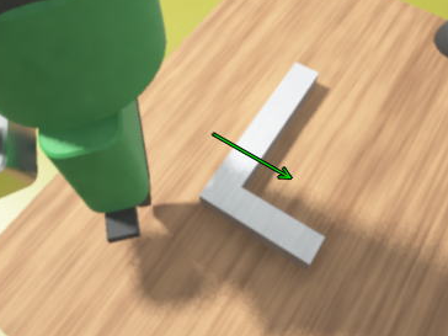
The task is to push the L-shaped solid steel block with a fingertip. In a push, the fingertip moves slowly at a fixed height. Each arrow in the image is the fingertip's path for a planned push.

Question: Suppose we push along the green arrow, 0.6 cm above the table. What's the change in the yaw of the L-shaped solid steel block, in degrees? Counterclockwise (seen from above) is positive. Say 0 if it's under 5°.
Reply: 0
